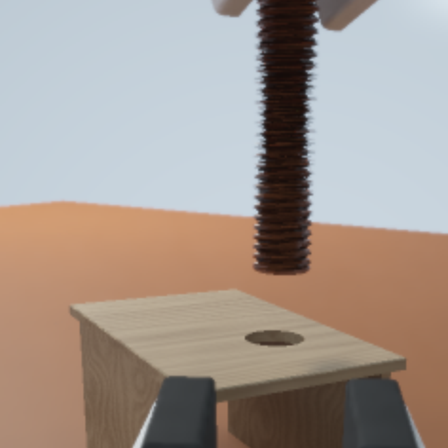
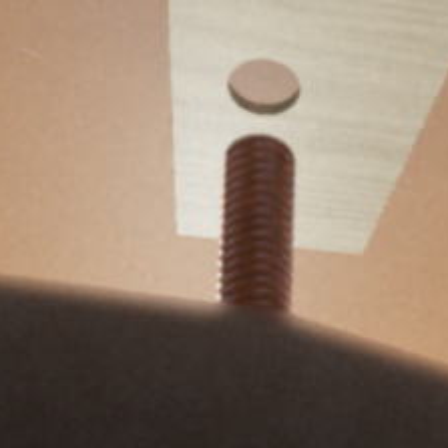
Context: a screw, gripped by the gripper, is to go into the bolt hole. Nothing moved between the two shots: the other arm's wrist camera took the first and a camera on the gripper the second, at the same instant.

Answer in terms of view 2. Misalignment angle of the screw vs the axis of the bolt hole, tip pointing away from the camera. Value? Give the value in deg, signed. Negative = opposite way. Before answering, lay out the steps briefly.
If it were straight, the screw would be seen about 53° from end-on
It's seen about 52° from end-on
Its back end leans 53 - 52 = 1° nearer to the camera, so its tip points further from the camera
=> 1

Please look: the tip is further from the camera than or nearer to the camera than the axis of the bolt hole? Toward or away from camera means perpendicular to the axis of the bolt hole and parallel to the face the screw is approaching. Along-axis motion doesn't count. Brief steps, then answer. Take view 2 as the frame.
View 2: tip at [260, 157], bolt hole at [264, 88]
View 1: tip at [281, 269], bolt hole at [274, 338]
Let g be the gap along the axis, d the offset away from view 2's camera, and s the offset to the right in view 2
s ≈ -0.1 mm
In view 2 it looks 13.0 mm out along the axis: 0.74 g + 0.67 d = 13.0
In view 1 it looks 18.3 mm out along the axis: 0.96 g + 0.22 d - 0.15 s = 18.3
Solving: g = 19.5 mm, d = -2.2 mm
=> Nearer
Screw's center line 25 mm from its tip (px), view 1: [283, 173]
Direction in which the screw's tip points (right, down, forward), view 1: [-0.02, 0.95, 0.32]
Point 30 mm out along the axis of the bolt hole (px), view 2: [257, 206]
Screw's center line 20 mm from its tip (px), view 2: [256, 239]
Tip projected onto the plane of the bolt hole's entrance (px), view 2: [264, 80]
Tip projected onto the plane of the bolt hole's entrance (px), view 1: [279, 340]

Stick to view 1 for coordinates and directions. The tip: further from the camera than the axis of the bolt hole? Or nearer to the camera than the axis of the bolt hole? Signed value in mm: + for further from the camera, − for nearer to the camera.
-1.8
